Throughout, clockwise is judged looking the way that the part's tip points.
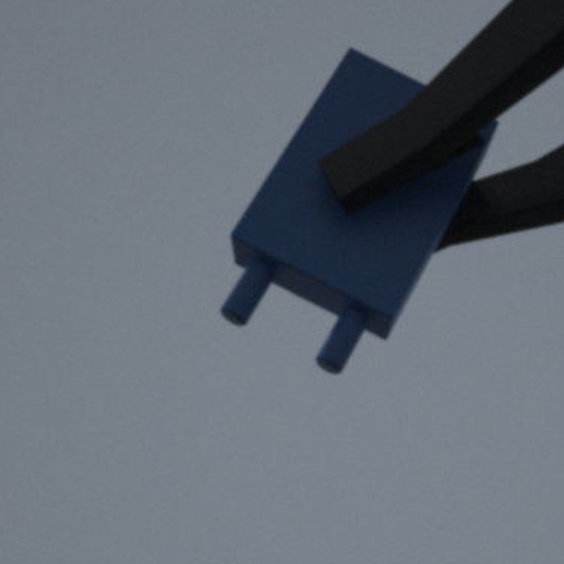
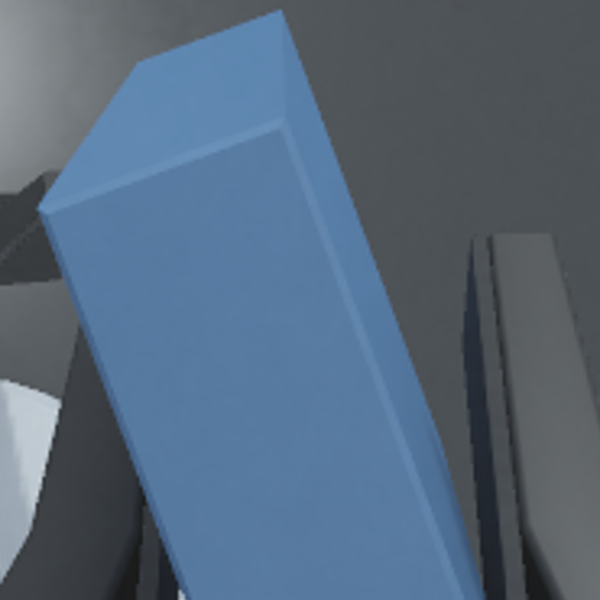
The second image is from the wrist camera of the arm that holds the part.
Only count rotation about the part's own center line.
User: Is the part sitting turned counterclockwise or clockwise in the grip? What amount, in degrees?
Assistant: counterclockwise, 19°

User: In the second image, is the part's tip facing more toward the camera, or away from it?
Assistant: away

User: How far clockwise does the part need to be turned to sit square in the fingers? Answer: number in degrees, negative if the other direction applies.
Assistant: 19
